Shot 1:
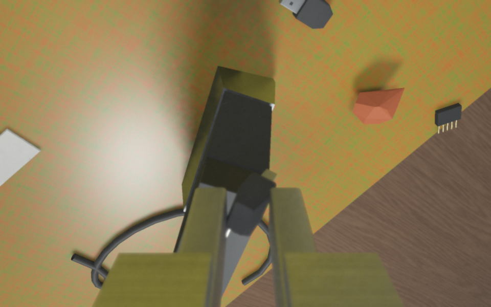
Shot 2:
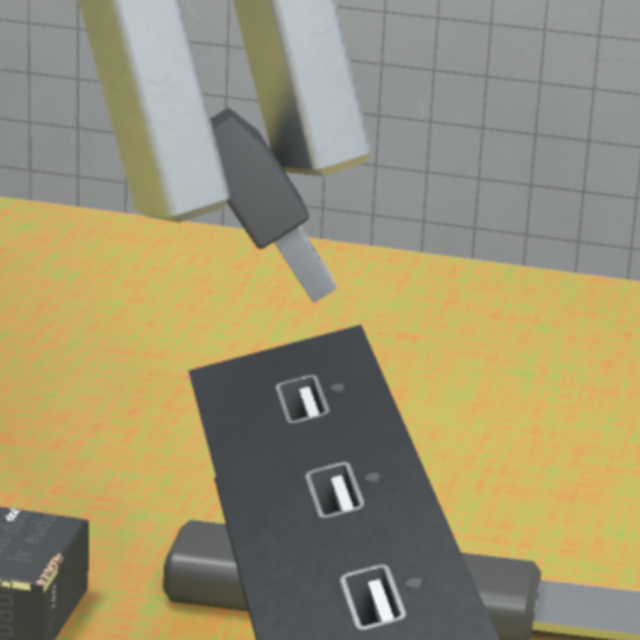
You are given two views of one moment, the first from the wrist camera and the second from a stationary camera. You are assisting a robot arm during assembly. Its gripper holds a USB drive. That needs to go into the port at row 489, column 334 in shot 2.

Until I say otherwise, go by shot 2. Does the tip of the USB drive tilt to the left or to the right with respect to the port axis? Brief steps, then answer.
Tip at (322, 288)
30 mm back along its center line: (218, 129)
If it were straight, that would be at (280, 111)
The difference has a component of 64.4 px to the left
At about 6.54 px/mm, that's 64.4 / 6.54 = 9.8 mm
Its tail end leans asin(9.8 / 30) = 19° that way, so its tip points to the right
Answer: Right
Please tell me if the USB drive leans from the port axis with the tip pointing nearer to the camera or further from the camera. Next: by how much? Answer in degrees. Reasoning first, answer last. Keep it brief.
If it were straight, the USB drive would be seen about 66° from end-on
It's seen about 76° from end-on
Its tail end leans 76 - 66 = 10° further from the camera, so its tip points nearer to the camera
Answer: Nearer, 10°
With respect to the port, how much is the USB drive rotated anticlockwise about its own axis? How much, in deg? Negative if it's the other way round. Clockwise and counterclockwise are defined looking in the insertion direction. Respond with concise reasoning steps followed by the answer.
Across its tip, its midline runs from (310, 295) to (334, 280)
Matched to the port, that would run from (310, 295) to (334, 280)
So it's rolled about 0°
Answer: 0
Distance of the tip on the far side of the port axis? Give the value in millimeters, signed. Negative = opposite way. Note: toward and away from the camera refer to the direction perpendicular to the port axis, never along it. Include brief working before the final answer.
Shot 2: tip at (322, 288), port at (334, 489)
Shot 1: tip at (266, 184), port at (205, 271)
Let g be the gap along the axis, d the offset away from shot 2's camera, and s the offset to the right in shot 2
s ≈ 5.1 mm
In shot 2 it looks 31.4 mm out along the axis: 0.88 g + 0.48 d = 31.4
In shot 1 it looks -35.0 mm out along the axis: 0.77 g - 0.63 d + 0.12 s = -35.0
Solving: g = 2.9 mm, d = 60.1 mm
Answer: 60.1
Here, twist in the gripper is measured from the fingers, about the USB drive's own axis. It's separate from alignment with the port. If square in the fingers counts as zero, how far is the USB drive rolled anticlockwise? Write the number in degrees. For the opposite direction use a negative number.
-21
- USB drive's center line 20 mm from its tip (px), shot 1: (250, 204)
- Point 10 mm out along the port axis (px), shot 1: (201, 289)
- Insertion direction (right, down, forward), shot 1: [0.07, -0.54, 0.84]
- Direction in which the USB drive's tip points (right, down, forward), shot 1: [0.31, -0.27, 0.91]
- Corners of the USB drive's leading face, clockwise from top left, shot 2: (306, 287), (330, 272), (338, 288), (313, 304)
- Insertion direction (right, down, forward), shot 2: [0.21, 0.86, 0.46]
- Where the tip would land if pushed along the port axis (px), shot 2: (325, 303)
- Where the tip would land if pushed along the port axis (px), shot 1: (266, 180)
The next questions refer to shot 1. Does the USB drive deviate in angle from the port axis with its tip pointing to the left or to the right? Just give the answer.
Right
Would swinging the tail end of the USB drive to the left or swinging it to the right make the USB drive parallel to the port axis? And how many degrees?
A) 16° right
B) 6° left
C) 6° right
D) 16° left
A
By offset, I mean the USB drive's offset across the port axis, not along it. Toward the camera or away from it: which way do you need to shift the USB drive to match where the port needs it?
Away
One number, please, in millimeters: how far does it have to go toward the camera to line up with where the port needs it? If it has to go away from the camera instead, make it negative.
-56.8 mm
